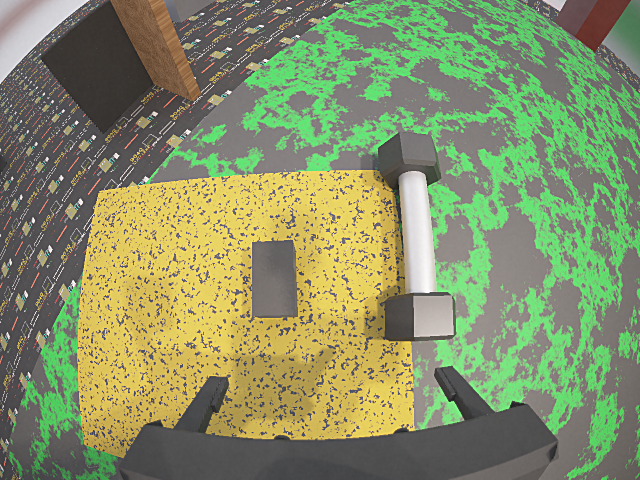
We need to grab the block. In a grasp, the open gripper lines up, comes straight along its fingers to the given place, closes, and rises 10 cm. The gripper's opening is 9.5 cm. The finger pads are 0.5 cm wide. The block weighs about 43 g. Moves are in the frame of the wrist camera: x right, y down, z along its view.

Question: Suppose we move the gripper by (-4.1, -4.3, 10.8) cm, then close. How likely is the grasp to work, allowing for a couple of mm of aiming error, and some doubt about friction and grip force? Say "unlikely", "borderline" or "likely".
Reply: likely

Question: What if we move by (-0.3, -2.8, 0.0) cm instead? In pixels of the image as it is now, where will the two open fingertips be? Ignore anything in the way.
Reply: (218, 323) and (434, 315)

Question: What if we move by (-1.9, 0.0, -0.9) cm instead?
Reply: (185, 383) and (401, 383)

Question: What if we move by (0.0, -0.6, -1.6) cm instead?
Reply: (217, 383) and (450, 373)

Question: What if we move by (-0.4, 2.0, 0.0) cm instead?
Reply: (225, 415) and (422, 408)
